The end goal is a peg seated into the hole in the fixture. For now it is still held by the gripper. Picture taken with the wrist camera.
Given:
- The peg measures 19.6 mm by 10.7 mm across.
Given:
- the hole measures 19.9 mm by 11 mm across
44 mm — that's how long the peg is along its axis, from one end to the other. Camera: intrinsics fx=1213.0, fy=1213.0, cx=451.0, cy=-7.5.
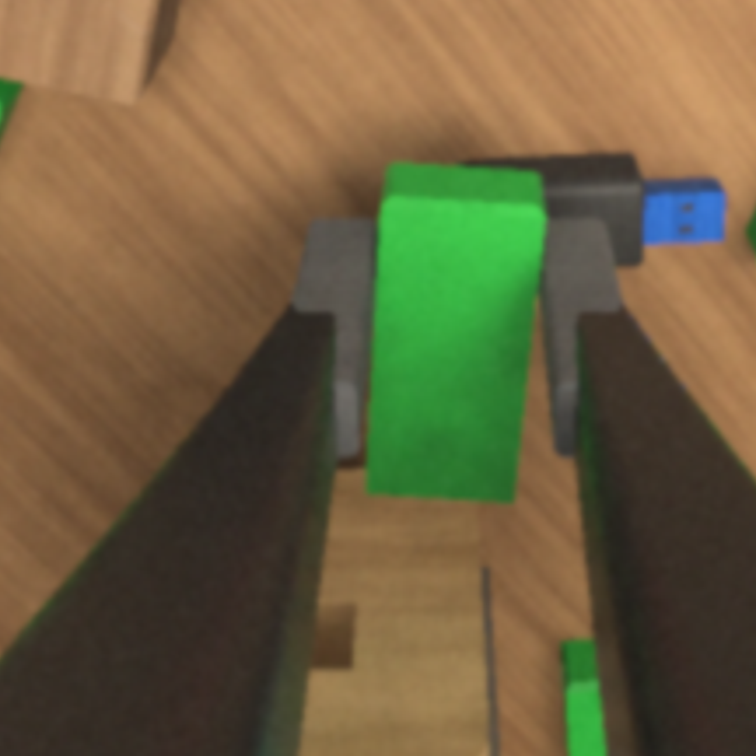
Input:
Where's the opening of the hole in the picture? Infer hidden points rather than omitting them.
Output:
[279, 635]
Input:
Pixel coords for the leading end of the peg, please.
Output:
[440, 476]
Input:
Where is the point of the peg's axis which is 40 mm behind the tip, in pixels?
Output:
[461, 214]
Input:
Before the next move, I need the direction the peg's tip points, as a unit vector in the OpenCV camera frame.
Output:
[-0.07, 0.94, 0.33]
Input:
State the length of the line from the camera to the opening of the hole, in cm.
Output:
18.2 cm
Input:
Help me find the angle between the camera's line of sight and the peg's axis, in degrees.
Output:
49.0 degrees
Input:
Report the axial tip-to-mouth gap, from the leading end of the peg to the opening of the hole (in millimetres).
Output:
17.4 mm
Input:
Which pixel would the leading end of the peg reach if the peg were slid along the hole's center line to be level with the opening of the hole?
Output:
[441, 578]
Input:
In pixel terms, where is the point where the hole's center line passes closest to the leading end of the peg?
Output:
[272, 529]
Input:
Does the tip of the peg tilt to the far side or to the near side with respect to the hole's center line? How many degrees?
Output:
far side, 1.2 degrees
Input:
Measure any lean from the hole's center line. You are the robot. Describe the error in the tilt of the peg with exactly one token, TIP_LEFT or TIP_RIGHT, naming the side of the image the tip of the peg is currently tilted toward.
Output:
TIP_LEFT
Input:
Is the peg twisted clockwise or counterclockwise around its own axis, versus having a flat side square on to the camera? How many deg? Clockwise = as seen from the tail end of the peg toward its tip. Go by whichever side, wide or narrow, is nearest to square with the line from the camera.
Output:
counterclockwise, 2.1 degrees
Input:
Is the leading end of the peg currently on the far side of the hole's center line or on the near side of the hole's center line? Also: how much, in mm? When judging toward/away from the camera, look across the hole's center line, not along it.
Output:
far side, 7.5 mm
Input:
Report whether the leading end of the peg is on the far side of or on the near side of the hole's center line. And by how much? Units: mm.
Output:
far side, 7.5 mm
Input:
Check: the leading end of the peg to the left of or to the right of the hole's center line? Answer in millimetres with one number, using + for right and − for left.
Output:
+22.1
